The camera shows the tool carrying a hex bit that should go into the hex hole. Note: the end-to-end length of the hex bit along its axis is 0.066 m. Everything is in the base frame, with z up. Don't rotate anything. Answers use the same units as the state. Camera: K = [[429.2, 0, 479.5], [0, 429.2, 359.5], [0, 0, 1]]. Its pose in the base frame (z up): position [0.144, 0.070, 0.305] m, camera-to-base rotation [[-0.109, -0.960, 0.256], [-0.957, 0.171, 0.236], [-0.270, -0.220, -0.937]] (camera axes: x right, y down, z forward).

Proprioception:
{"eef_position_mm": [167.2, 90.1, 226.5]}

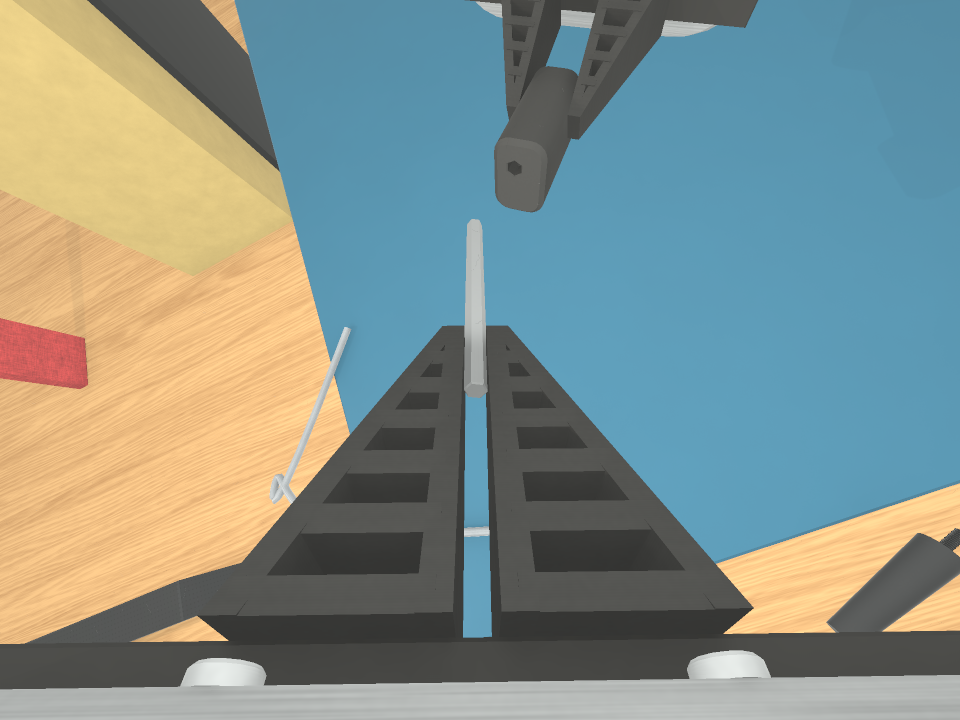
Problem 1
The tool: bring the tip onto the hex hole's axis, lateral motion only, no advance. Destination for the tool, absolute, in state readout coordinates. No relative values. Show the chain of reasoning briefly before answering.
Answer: Now at [167.2, 90.1, 226.5]
Move by [-1.4, -2.6, -0.7]
x: 167.2 - 1.4 = 165.8
y: 90.1 - 2.6 = 87.5
z: 226.5 - 0.7 = 225.8
Answer: [165.8, 87.5, 225.8]
